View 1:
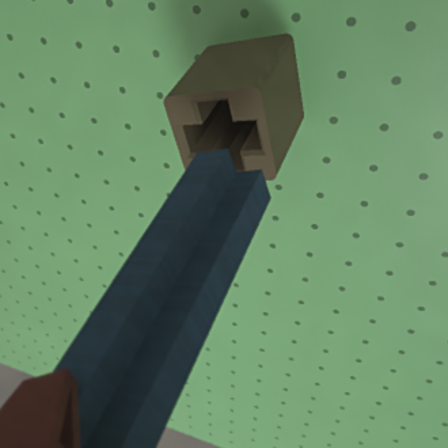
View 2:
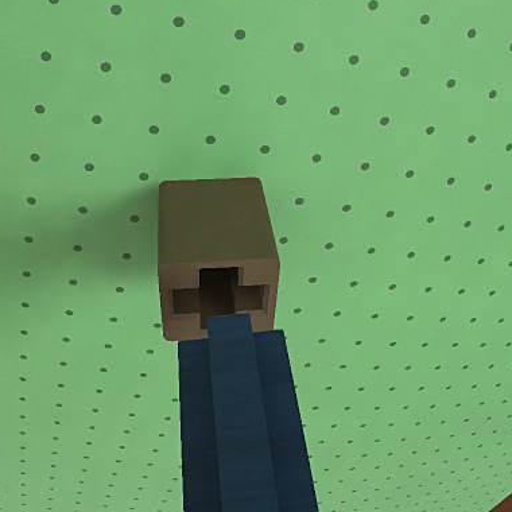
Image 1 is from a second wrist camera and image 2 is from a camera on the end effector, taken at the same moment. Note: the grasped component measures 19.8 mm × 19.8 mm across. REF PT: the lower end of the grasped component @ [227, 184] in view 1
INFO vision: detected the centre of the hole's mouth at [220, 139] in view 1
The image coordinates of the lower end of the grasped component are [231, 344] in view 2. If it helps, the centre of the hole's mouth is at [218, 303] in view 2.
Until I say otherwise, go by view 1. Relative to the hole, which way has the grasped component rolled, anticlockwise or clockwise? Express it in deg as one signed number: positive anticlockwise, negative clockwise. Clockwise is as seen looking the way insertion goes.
5
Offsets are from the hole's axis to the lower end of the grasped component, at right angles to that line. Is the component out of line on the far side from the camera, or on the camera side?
On the camera side, 4.6 mm.
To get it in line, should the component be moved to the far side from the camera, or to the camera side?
To the far side from the camera, 4.6 mm.
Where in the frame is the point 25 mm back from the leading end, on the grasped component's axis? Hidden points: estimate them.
[186, 258]
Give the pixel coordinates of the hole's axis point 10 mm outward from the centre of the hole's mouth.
[206, 161]
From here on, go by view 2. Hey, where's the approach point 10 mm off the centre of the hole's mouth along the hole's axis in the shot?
[222, 336]
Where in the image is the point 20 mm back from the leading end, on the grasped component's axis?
[241, 432]
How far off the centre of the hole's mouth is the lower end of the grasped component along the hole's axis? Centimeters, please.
1.89 cm
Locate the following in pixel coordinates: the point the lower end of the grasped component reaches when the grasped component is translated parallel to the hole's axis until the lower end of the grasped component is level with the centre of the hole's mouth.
[223, 276]
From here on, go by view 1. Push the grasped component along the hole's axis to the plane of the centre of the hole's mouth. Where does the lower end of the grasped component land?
[252, 140]
